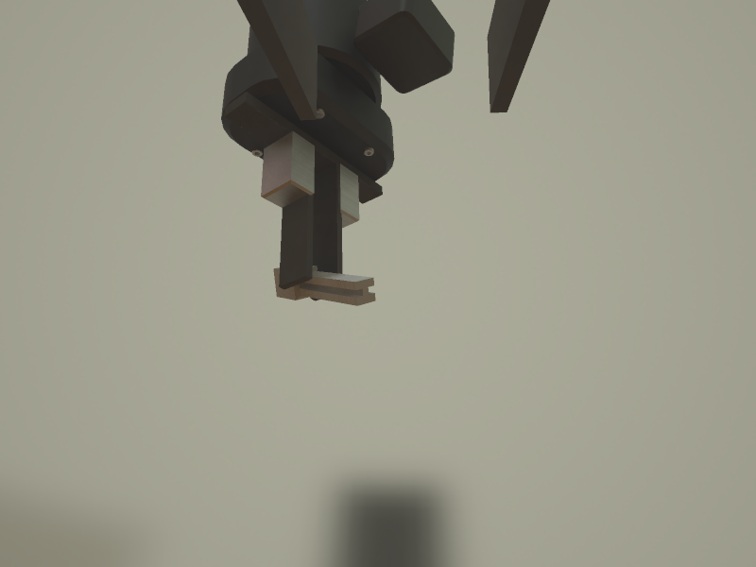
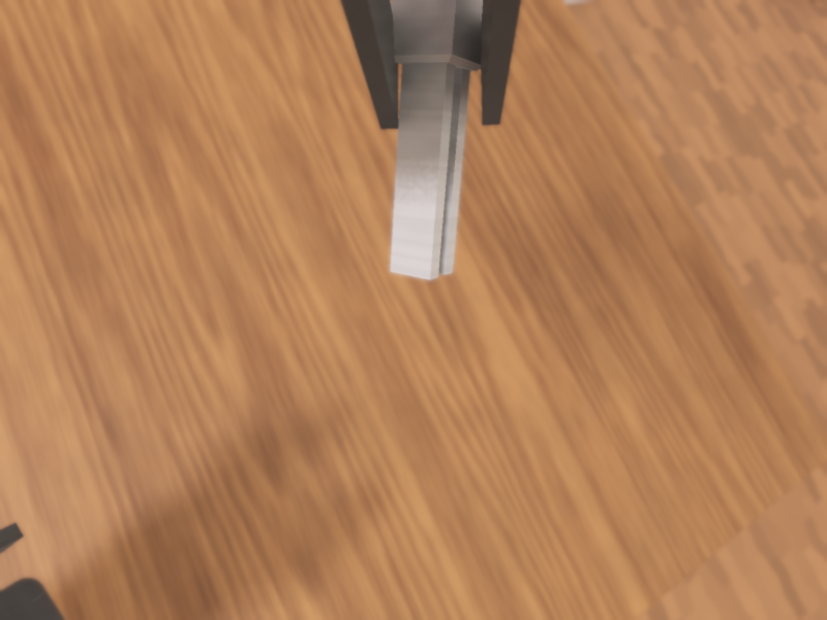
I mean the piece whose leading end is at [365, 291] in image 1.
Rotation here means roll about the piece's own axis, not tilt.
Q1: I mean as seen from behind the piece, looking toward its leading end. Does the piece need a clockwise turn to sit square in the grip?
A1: No
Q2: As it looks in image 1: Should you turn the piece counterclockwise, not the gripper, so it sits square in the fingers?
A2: No
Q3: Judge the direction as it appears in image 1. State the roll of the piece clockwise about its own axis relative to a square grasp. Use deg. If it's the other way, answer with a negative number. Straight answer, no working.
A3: -28
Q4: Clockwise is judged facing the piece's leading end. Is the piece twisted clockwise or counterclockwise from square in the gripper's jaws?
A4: Counterclockwise
